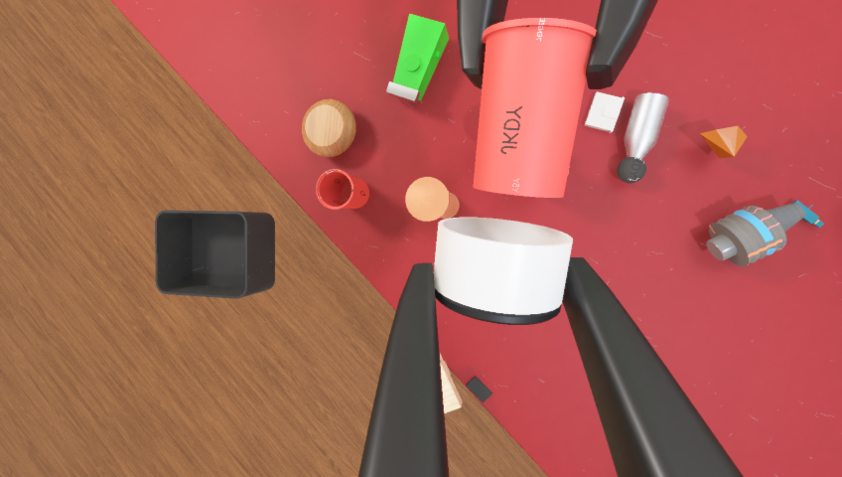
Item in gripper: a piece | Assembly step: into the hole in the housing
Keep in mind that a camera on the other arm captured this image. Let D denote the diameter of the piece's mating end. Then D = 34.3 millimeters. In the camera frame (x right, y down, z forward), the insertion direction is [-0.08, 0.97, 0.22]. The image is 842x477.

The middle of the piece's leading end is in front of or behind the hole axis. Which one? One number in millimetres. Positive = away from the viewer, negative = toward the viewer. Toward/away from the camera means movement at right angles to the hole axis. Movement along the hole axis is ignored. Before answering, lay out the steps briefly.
Leading end at (517, 191), hole at (503, 229)
Gap along the axis ≈ 13.7 mm
Pushed straight in, it lands at (512, 225)
Its miss has a component of 4.6 px away from the viewer
Scale that way ≈ 0.44 px/mm
Offset = 4.6 / 0.44 = 10.5 mm
=> 10.5
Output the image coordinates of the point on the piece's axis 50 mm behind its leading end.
(536, 53)
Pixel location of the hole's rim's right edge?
(567, 237)
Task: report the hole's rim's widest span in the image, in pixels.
126 px
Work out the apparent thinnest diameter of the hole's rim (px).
22 px
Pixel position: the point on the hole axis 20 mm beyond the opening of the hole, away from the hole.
(510, 175)
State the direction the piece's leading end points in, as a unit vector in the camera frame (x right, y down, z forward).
[-0.08, 0.97, 0.22]
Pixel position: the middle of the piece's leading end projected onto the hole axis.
(508, 192)
